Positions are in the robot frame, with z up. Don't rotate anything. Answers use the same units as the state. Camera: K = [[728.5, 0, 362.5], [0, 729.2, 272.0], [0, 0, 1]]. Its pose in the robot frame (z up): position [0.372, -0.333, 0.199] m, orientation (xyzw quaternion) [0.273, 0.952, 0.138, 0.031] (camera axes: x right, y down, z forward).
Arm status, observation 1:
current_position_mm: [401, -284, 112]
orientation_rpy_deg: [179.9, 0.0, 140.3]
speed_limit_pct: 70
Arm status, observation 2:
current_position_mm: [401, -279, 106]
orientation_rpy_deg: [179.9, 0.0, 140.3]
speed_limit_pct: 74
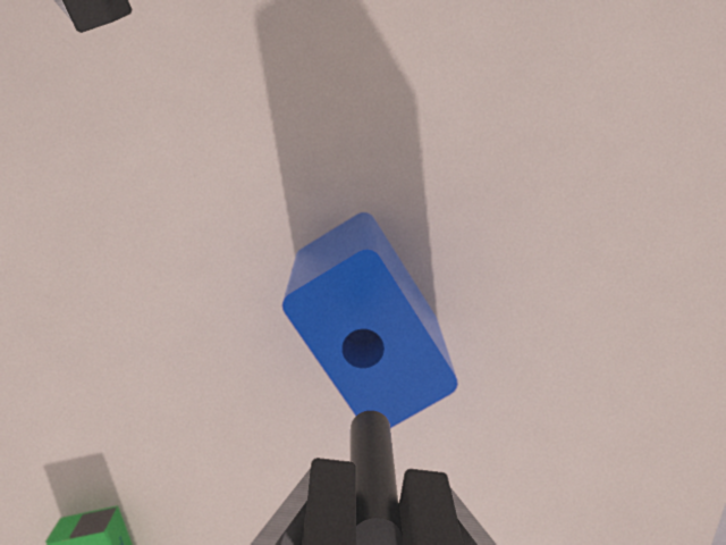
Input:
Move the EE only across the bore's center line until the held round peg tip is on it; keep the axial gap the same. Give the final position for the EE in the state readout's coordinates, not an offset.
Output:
[401, -280, 106]
